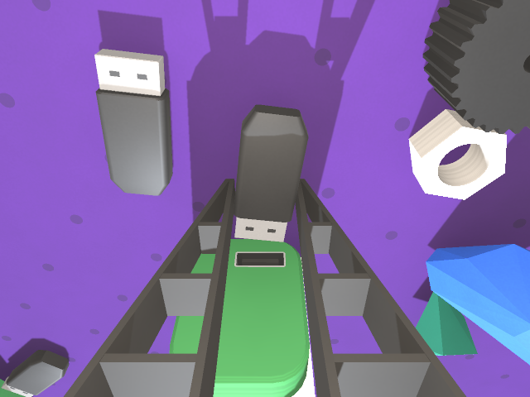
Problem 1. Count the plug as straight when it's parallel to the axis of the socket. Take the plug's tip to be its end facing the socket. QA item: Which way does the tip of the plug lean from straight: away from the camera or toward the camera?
The tip leans 3° toward the camera.
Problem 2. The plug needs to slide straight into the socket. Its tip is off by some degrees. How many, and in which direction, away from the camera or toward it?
3 degrees, toward the camera.
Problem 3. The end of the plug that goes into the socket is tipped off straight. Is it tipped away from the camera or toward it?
toward
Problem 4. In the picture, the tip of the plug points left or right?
left
